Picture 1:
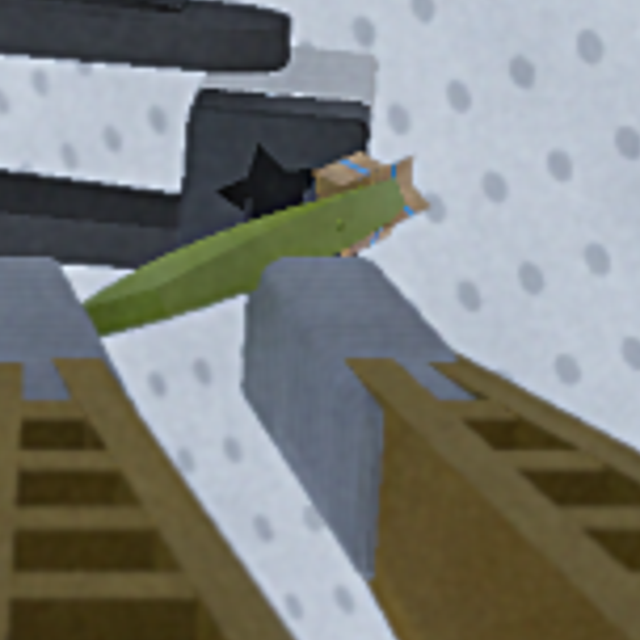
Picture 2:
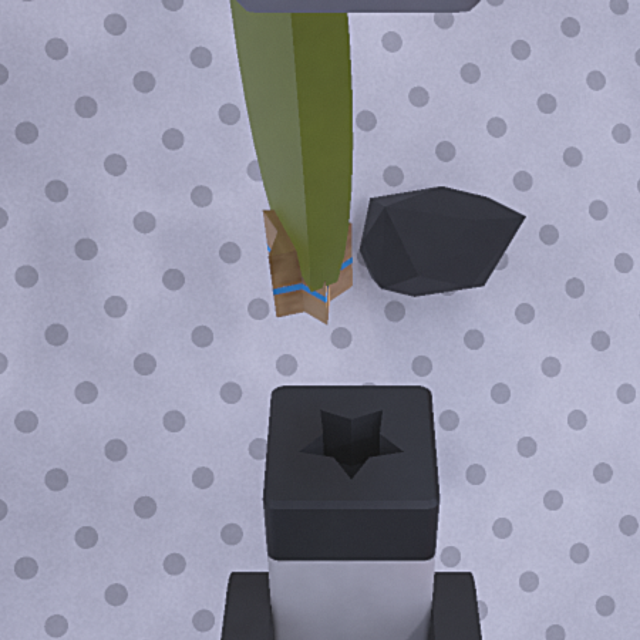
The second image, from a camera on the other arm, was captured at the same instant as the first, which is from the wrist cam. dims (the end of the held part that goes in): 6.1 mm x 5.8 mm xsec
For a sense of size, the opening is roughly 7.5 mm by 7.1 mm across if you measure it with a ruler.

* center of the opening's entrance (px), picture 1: x=271, y=196
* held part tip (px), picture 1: x=389, y=190
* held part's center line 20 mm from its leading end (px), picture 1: x=265, y=247
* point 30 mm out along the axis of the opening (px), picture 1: x=242, y=314
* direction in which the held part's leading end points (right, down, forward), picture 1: [0.60, -0.17, 0.79]
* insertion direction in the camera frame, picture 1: [0.27, -0.22, 0.94]
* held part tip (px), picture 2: x=309, y=292
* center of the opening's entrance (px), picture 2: x=351, y=440
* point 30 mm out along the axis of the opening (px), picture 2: x=351, y=39
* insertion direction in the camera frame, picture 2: [0.00, 0.73, 0.69]
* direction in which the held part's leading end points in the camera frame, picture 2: [0.01, 0.44, 0.90]
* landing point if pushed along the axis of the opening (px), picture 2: x=311, y=367
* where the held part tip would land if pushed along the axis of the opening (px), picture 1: x=391, y=165
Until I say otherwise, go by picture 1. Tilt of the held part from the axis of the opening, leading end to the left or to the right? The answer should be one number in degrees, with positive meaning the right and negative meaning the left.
21
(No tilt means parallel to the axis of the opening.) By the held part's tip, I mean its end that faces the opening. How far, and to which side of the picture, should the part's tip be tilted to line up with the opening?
21° to the left
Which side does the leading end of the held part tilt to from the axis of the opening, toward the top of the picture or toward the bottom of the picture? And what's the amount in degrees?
1 degree down
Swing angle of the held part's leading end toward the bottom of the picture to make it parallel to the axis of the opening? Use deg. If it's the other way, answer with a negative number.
-1
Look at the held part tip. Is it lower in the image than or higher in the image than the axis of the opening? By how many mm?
3 mm higher
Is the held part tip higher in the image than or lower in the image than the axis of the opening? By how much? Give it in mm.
3 mm higher
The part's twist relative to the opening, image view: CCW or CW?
CCW
